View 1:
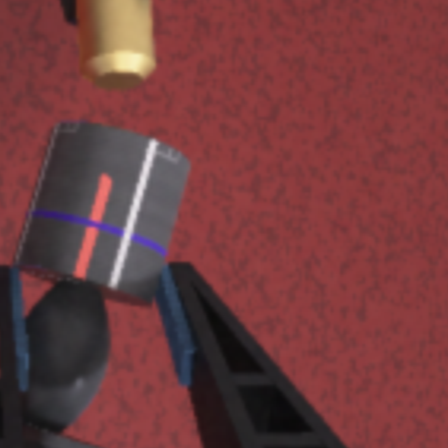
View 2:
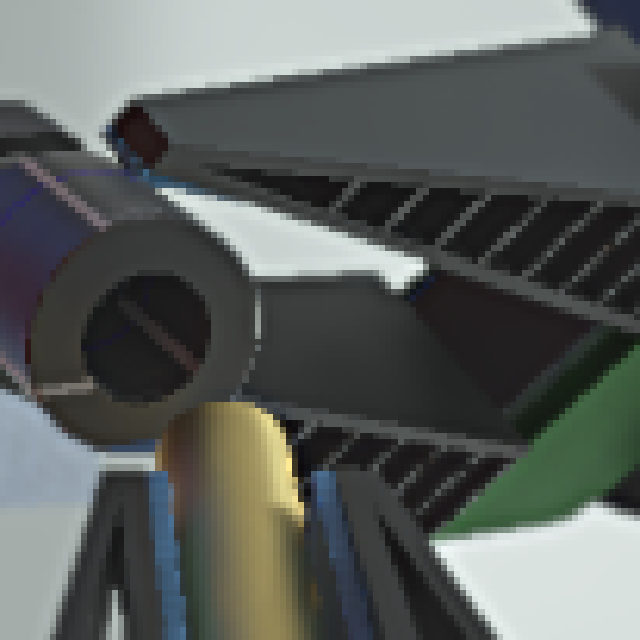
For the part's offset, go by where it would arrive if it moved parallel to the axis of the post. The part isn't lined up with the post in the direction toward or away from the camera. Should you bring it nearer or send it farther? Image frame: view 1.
Nearer
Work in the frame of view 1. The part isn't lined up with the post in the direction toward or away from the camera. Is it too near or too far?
Too far
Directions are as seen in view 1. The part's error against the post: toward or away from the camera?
Away
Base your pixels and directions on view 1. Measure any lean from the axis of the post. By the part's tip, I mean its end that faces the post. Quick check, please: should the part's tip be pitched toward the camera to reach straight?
No
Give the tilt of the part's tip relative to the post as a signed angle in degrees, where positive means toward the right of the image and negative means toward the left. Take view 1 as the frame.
+19°
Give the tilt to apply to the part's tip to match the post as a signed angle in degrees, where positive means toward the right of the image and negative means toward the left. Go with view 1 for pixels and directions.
-19°
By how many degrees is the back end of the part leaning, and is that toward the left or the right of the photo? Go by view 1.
19°, toward the left.
